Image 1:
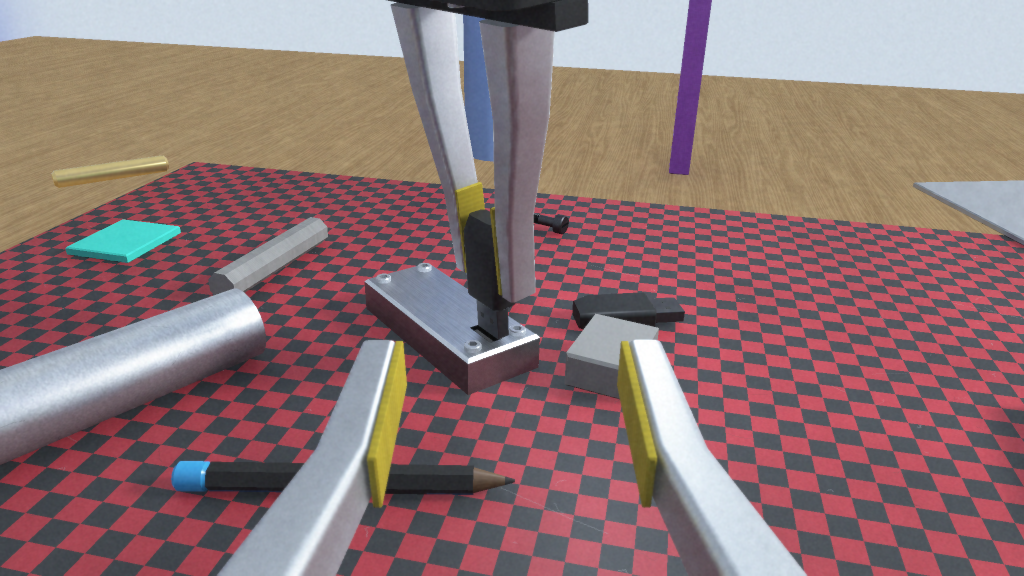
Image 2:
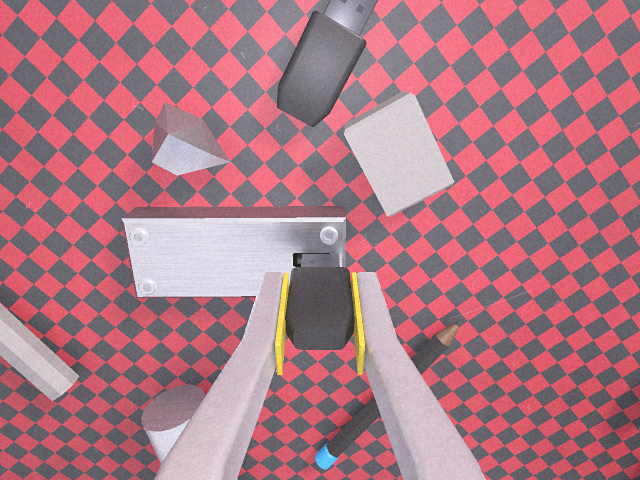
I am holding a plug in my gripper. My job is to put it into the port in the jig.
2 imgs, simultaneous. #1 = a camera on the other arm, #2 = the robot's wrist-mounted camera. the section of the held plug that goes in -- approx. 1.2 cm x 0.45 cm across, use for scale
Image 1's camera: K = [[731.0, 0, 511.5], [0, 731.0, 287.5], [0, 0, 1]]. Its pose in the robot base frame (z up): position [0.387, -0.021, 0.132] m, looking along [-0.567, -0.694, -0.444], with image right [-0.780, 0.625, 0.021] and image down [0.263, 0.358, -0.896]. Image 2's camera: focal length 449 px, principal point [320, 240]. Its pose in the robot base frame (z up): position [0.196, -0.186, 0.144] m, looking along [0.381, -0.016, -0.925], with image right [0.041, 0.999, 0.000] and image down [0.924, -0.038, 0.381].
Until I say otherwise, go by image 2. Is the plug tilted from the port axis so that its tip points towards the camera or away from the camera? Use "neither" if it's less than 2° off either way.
towards
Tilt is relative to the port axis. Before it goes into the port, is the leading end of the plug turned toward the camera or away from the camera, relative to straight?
toward
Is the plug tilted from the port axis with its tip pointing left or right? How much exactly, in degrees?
0°
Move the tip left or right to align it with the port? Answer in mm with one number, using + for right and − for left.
-3
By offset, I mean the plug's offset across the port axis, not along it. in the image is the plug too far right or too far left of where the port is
too far right
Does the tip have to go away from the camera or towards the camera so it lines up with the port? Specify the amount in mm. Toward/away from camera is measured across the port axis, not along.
away, 1 mm
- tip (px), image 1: [493, 330]
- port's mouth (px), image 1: [485, 333]
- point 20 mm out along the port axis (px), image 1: [486, 279]
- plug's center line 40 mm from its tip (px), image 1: [487, 219]
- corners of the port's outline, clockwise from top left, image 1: [469, 327], [481, 323], [502, 338], [490, 342]
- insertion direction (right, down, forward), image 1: [-0.02, 0.90, 0.44]
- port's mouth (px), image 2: [311, 259]
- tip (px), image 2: [320, 259]
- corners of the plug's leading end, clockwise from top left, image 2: [302, 253], [339, 253], [338, 265], [302, 265]
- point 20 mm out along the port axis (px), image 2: [310, 289]
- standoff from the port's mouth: 2 mm
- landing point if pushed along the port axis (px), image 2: [320, 257]
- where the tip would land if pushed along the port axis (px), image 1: [493, 335]
